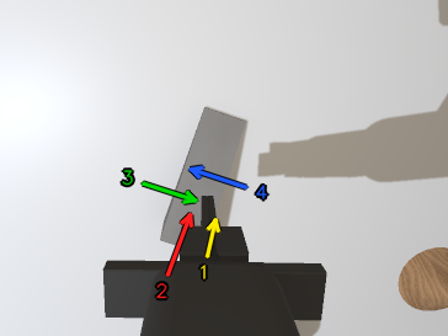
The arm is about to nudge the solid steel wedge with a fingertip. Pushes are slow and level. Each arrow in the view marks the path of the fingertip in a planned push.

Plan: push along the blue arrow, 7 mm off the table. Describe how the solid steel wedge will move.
It slides, and turns counterclockwise by about 35° (seen from above).
